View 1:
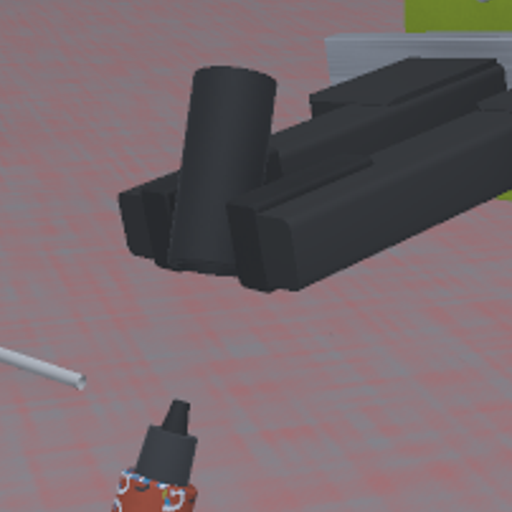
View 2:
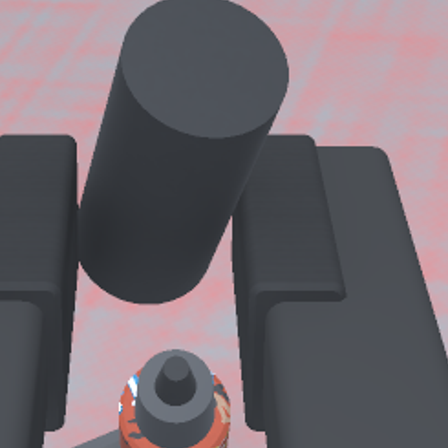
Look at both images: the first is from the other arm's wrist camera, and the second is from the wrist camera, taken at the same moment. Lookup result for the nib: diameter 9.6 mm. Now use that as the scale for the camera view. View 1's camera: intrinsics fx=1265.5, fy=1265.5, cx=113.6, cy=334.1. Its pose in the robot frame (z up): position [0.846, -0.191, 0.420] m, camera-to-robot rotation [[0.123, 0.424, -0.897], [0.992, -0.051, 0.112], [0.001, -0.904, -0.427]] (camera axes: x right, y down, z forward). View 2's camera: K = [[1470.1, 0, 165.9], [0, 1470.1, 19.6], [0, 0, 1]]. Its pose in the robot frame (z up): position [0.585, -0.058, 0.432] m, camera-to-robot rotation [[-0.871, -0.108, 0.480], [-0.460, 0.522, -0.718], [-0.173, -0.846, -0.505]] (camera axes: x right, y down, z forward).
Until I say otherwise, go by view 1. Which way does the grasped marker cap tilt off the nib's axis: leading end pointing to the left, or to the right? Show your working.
Leading end at (209, 269)
30 mm back along its center line: (233, 93)
If it were straight, that would be at (256, 92)
The difference has a component of 22.7 px to the left
At about 6.03 px/mm, that's 22.7 / 6.03 = 3.8 mm
Its rear end leans asin(3.8 / 30) = 7° that way, so its leading end points to the right
Answer: right
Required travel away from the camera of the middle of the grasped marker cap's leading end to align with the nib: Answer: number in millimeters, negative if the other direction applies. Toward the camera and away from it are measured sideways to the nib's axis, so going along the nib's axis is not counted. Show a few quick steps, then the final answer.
View 1: leading end at (209, 269), nib at (181, 401)
View 2: leading end at (143, 240), nib at (176, 368)
Let g be the gap along the axis, d the offset away from view 1's camera, and s the offset to the right in view 1
s ≈ -1.3 mm
In view 1 it looks 22.2 mm out along the axis: 1.0 g + 0.07 d = 22.2
In view 2 it looks -3.8 mm across the axis (right is positive): 0.79 d - 0.61 s = -3.8
Solving: g = 22.6 mm, d = -5.8 mm
Answer: +5.8
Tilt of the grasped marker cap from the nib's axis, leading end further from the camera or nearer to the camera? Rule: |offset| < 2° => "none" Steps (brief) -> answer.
If it were straight, the grasped marker cap would be seen about 92° from end-on
It's seen about 98° from end-on
Its rear end leans 98 - 92 = 6° further from the camera, so its leading end points nearer to the camera
Answer: nearer
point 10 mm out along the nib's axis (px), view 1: (197, 344)
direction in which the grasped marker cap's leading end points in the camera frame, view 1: [-0.14, 0.99, -0.08]
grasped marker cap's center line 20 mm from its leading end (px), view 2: (178, 139)
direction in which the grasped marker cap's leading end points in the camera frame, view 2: [-0.17, 0.57, 0.80]
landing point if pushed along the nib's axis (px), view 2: (144, 327)
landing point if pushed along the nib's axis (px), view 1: (173, 401)
